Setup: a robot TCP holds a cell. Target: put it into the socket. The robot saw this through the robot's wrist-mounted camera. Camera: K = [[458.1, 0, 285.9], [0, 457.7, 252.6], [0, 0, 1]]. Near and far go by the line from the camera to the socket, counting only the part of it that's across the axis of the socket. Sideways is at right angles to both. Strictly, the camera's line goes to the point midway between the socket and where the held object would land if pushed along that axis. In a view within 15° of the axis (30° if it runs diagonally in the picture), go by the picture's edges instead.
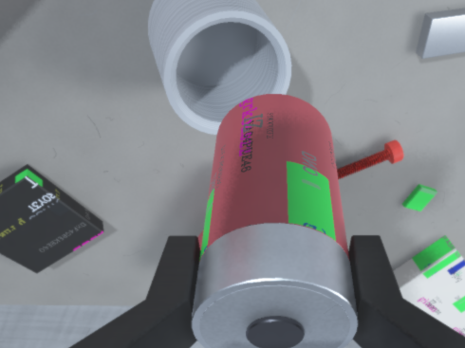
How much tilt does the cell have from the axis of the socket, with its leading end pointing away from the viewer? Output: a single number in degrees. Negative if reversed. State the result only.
+7

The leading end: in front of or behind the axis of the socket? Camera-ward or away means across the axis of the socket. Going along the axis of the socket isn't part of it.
behind

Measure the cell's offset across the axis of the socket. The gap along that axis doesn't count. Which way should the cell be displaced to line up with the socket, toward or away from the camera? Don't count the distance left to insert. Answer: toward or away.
toward

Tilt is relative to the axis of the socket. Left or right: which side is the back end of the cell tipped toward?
Left

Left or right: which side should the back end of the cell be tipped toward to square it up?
Right

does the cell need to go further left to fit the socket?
yes

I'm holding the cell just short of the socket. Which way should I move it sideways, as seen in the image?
Left.
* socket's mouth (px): (230, 79)
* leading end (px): (274, 145)
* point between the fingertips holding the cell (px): (274, 259)
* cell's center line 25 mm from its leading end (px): (274, 206)
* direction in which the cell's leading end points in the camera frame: [-0.02, -0.76, 0.65]
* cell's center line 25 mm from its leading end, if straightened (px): (305, 203)
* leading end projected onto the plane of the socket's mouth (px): (242, 86)
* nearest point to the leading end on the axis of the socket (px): (261, 139)
